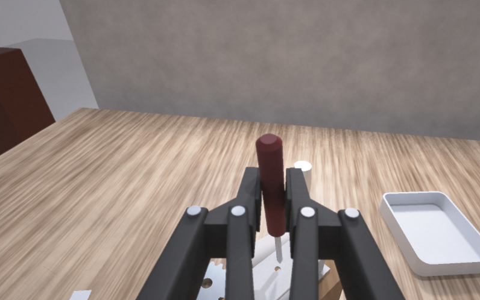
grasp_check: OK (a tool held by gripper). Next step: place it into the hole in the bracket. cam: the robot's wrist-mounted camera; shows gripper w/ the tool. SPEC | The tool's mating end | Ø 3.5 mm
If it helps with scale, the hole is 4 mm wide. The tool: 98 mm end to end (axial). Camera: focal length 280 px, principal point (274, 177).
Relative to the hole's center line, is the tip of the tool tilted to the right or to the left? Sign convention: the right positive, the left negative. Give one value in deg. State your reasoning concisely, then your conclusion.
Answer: Tip at (280, 263)
50 mm back along its center line: (275, 215)
If it were straight, that would be at (284, 203)
The difference has a component of 7.8 px to the left
At about 2.0 px/mm, that's 7.8 / 2.0 = 3.9 mm
Its tail end leans asin(3.9 / 50) = 4° that way, so its tip points to the right
So: 4
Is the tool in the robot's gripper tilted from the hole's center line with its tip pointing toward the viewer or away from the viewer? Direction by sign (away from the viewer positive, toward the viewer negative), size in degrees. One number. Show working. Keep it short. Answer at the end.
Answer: If it were straight, the tool would be seen about 36° from end-on
It's seen about 27° from end-on
Its tail end leans 36 - 27 = 9° toward the viewer, so its tip points away from the viewer
So: 9
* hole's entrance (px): (277, 268)
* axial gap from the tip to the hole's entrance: 5.4 mm
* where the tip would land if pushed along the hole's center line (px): (279, 268)
